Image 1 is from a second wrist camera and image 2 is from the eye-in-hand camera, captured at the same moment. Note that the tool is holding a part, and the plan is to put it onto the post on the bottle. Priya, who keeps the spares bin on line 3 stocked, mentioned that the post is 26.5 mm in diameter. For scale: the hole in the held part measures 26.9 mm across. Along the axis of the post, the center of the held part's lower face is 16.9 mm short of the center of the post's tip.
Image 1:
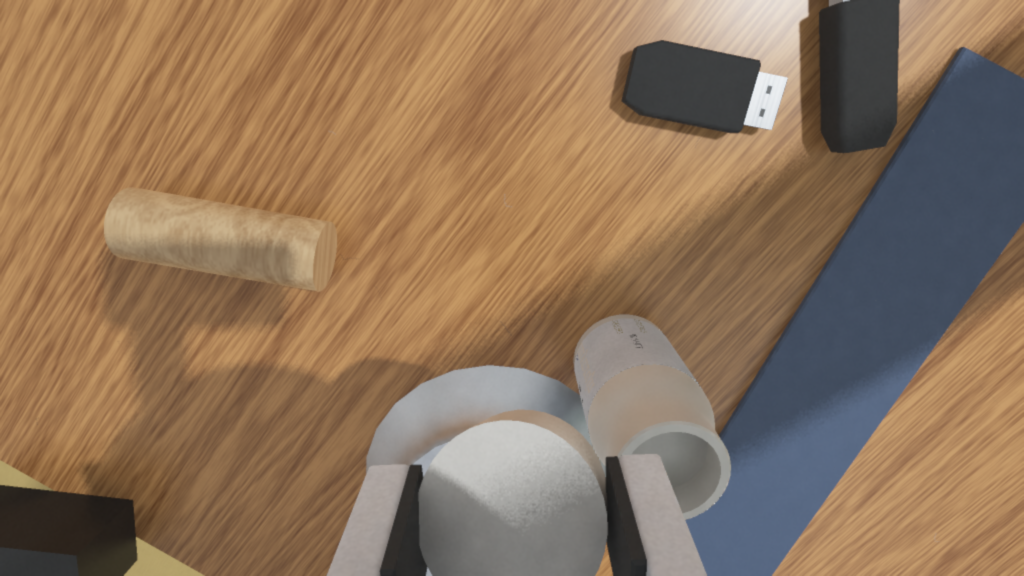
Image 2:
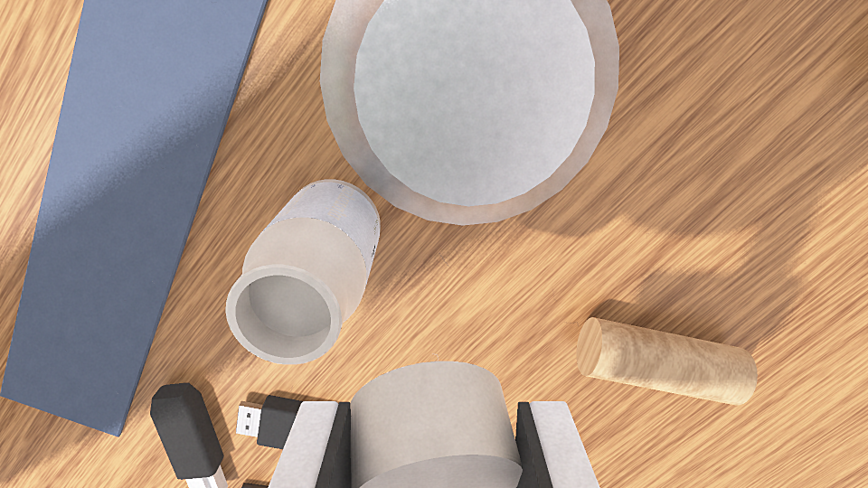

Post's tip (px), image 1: (672, 474)
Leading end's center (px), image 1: (525, 492)
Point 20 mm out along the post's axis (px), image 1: (700, 539)
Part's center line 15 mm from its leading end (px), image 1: (511, 515)
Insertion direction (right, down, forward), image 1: [0.00, -0.29, 0.96]
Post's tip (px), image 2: (283, 318)
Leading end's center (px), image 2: (426, 401)
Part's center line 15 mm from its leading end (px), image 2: (437, 477)
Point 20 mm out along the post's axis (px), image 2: (254, 371)
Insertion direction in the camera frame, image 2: [0.00, -0.38, 0.93]
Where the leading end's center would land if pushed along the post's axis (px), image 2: (427, 353)
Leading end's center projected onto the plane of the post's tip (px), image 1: (524, 443)
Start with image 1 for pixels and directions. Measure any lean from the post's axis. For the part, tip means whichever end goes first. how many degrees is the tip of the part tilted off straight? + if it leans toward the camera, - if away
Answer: -24.8°
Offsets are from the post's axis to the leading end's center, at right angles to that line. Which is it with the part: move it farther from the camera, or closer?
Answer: Move it farther from the camera, 15.9 mm.
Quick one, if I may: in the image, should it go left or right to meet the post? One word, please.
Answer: right
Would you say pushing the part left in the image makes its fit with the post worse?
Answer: Yes
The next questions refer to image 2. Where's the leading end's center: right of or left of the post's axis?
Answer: Right
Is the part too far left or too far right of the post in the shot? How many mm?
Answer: Right, 34.2 mm
